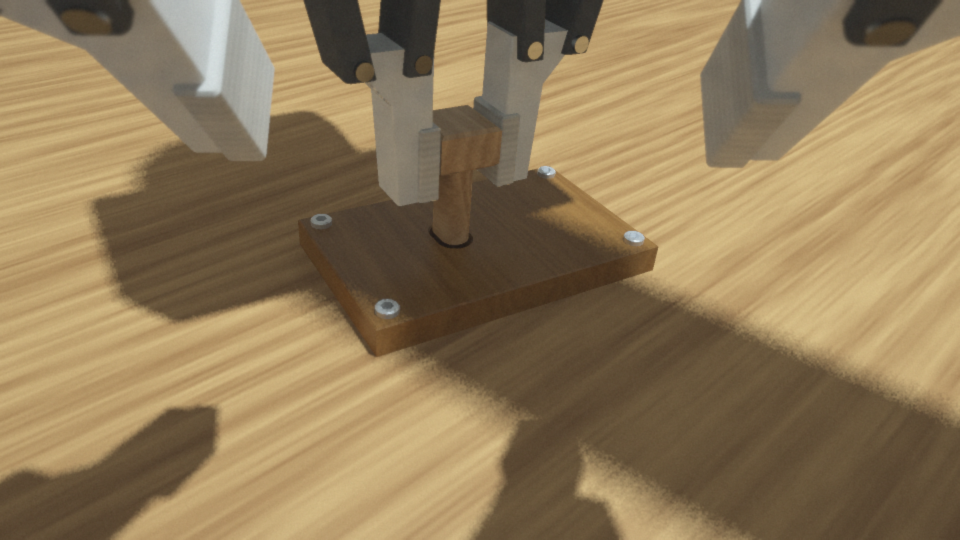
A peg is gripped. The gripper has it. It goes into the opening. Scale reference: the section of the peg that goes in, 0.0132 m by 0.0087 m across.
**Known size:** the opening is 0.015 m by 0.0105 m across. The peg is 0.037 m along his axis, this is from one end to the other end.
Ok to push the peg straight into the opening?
Yes. It's lined up and straight, so guide it straight in.
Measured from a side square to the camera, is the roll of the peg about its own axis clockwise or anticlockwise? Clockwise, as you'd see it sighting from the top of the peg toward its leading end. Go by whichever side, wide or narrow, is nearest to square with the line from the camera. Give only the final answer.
anticlockwise
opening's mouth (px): [450, 234]
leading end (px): [450, 233]
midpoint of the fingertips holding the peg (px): [454, 181]
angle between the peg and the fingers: 0.2°
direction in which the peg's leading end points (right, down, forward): [-0.07, 0.83, 0.56]
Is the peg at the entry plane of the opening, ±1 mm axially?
yes
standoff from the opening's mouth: 0.2 mm
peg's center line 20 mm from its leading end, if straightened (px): [453, 174]
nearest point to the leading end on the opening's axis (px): [450, 234]
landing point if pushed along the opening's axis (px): [450, 234]
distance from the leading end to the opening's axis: 0.2 mm
